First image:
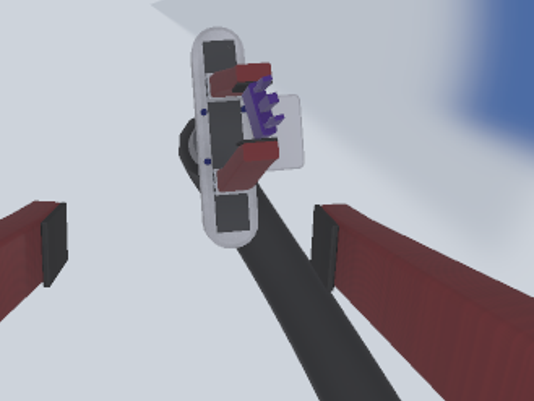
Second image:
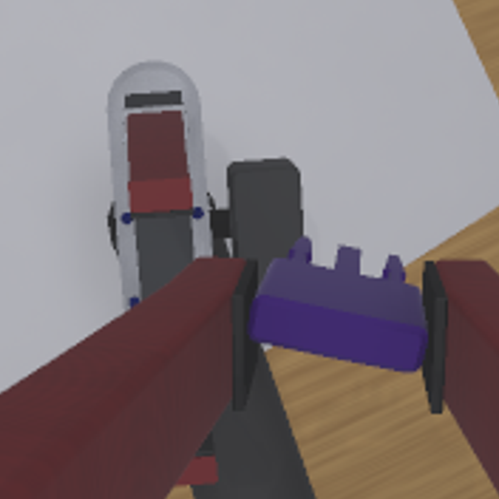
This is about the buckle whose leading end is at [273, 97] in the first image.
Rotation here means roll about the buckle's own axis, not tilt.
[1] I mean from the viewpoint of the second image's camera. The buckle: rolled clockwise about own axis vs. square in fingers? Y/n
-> Yes
